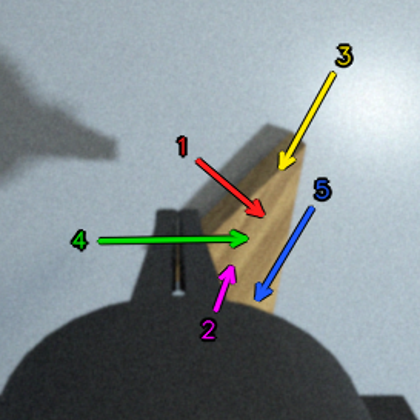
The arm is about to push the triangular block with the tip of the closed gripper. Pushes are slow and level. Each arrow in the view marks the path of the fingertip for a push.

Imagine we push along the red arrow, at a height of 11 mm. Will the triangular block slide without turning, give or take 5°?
No
